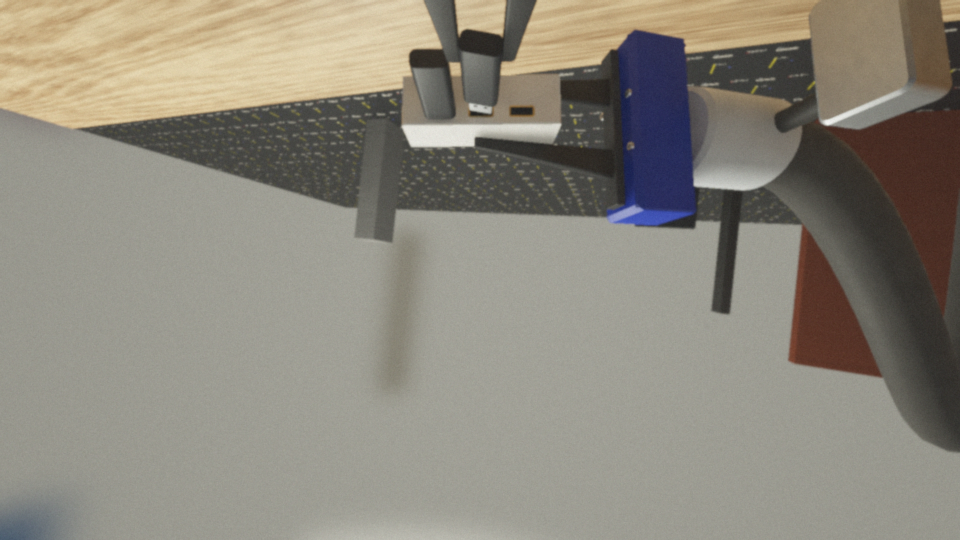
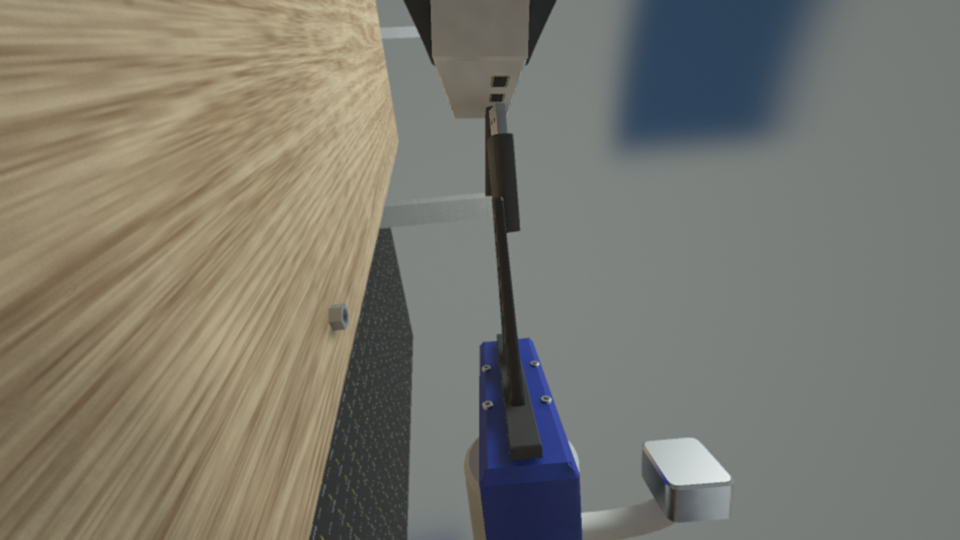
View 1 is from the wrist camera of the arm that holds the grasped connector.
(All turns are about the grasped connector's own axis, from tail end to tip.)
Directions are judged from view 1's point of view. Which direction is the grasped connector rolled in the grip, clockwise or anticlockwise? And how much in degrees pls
clockwise, 10°
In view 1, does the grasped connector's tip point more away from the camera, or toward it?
away
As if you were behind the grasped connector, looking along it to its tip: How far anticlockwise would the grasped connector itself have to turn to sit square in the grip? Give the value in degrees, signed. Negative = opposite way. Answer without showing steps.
+10
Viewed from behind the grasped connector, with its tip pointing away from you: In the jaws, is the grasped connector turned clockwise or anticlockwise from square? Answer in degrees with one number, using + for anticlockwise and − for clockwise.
-10
